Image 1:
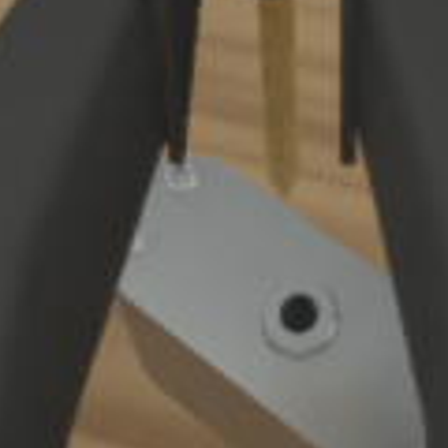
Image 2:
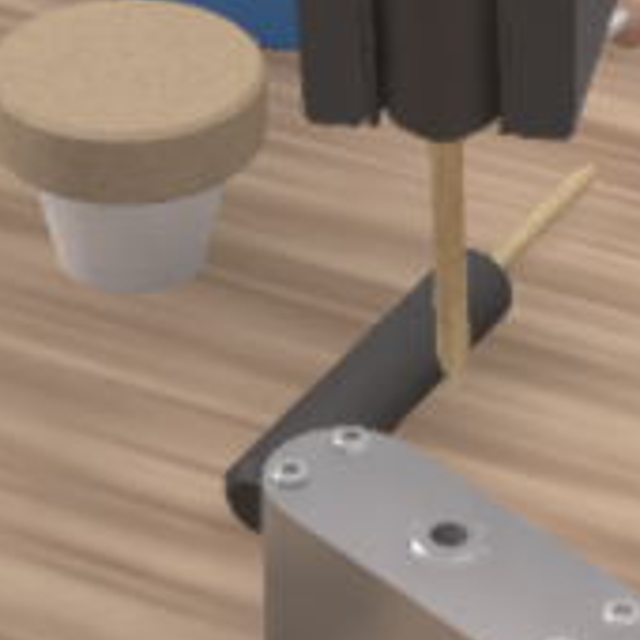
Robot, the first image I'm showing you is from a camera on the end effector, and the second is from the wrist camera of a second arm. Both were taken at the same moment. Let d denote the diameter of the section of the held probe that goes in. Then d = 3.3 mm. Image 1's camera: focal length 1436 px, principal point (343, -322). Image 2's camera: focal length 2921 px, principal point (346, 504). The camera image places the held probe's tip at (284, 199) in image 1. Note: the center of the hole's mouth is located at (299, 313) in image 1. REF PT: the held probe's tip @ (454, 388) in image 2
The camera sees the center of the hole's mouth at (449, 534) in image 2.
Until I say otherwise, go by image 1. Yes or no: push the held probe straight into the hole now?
No. Tilt the held probe's back end 3.7° left and 6.9° closer to the camera, pivoting on its tip. Move the held probe 3 mm closer to the camera. Then slide it straight in.
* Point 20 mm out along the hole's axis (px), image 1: (286, 234)
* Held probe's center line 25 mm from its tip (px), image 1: (277, 42)
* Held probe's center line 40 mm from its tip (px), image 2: (444, 88)
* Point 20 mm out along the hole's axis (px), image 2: (455, 391)
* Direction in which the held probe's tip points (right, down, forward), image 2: [0.05, 0.71, 0.70]
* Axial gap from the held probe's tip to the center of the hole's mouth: 22 mm
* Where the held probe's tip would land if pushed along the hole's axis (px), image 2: (447, 549)
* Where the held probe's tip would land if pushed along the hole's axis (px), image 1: (297, 289)
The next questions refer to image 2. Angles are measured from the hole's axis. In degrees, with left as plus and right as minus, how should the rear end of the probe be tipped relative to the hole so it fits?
-3.3°
